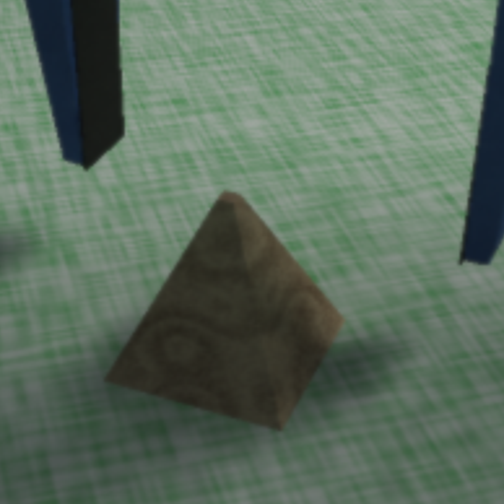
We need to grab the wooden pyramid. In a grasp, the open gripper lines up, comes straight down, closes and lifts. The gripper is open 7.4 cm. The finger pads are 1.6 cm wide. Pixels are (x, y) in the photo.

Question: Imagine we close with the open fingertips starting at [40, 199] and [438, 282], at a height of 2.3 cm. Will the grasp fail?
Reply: No
